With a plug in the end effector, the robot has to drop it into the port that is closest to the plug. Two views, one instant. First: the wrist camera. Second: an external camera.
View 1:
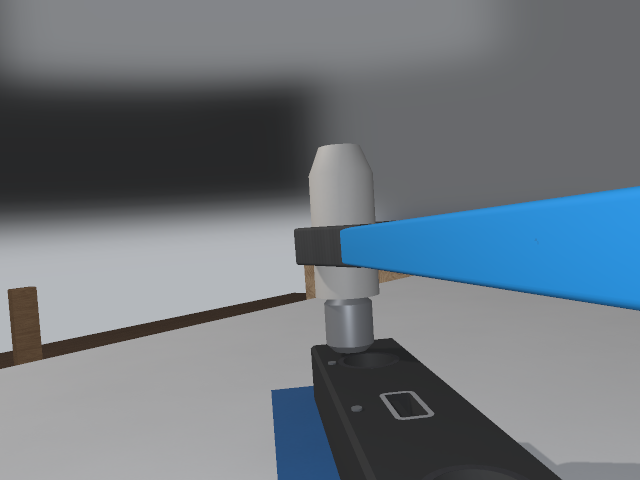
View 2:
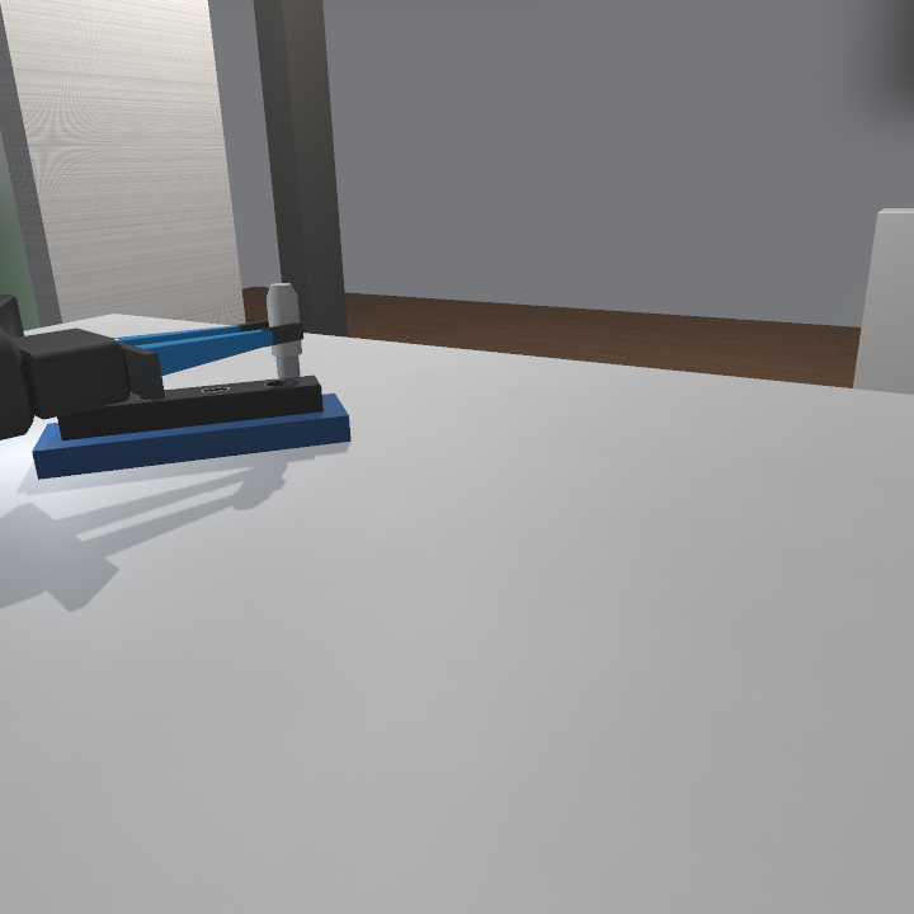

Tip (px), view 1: [350, 349]
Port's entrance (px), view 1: [368, 360]
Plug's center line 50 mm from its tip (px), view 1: [339, 153]
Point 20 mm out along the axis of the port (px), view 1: [363, 278]
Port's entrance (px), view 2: [277, 383]
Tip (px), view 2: [289, 378]
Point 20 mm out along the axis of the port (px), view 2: [273, 347]
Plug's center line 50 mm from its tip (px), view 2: [280, 287]
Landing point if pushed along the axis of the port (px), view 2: [289, 381]
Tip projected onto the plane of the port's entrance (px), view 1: [351, 354]
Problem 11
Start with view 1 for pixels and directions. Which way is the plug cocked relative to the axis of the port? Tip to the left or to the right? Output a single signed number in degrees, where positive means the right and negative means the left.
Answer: -1
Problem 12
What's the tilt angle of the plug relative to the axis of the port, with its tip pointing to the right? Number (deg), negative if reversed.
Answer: -1
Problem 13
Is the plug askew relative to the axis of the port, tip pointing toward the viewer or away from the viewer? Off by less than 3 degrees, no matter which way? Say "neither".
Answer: neither
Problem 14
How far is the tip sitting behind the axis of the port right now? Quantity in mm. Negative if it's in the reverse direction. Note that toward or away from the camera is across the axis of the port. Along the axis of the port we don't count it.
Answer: 6.2
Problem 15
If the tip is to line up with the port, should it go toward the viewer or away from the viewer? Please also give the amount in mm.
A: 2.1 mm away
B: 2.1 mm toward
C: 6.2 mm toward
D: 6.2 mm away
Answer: C
